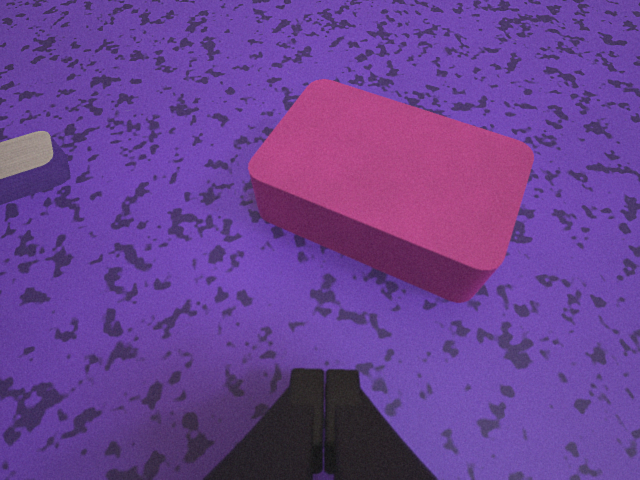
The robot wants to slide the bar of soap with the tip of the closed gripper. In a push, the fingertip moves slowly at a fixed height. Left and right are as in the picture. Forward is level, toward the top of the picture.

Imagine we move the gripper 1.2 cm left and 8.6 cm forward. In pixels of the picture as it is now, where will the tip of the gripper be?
(292, 146)

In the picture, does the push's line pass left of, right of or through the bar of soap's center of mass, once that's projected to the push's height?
Left of it

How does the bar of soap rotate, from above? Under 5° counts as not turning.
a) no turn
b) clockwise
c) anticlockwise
b

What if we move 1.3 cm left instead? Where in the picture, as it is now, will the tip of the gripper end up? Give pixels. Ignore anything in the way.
(278, 382)

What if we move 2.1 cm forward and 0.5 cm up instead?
(324, 302)
